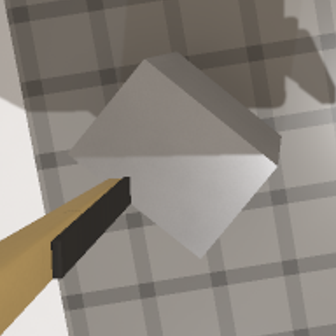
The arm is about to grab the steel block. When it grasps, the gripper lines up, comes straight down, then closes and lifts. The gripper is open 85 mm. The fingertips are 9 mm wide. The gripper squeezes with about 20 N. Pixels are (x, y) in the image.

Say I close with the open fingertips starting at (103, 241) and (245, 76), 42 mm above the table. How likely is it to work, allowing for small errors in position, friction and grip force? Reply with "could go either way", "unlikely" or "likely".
could go either way
